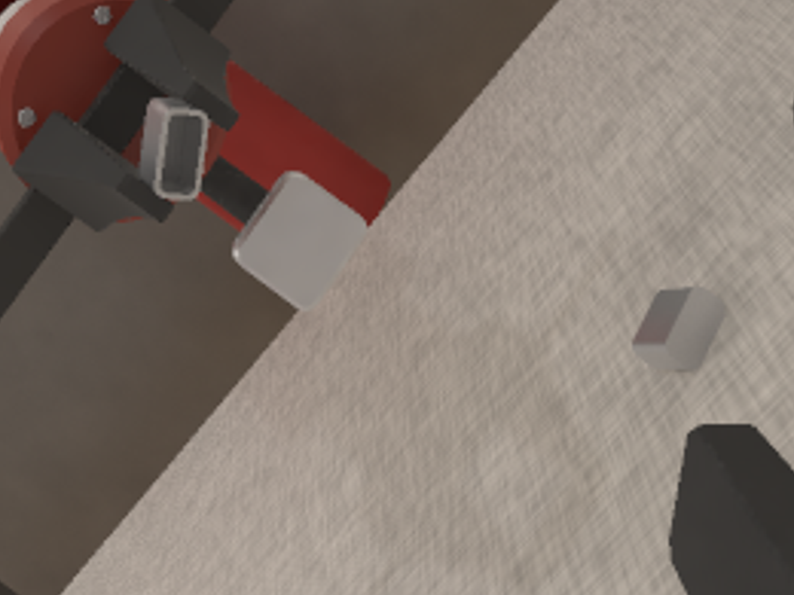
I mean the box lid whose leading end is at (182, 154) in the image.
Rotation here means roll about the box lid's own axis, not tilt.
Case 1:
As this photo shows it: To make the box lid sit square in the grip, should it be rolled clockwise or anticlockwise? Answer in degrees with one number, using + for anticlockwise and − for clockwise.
-30

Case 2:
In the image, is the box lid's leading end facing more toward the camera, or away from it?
Toward
